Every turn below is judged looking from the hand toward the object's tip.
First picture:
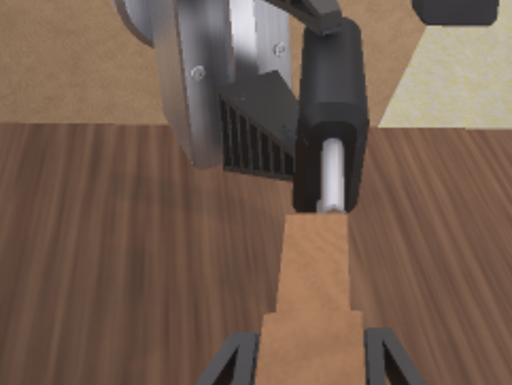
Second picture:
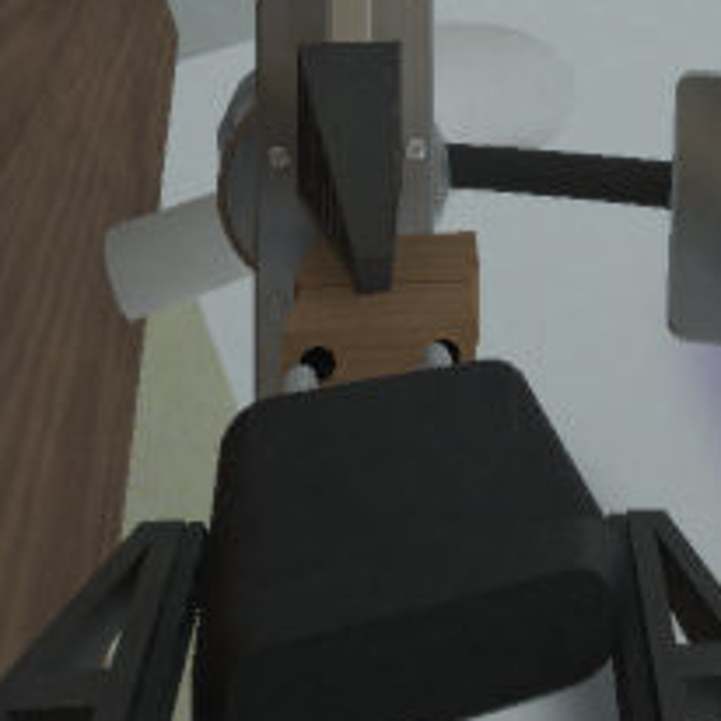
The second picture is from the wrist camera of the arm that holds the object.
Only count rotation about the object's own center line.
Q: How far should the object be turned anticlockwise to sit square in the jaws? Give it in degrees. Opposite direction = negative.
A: -5
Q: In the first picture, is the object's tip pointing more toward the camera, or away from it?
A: Toward
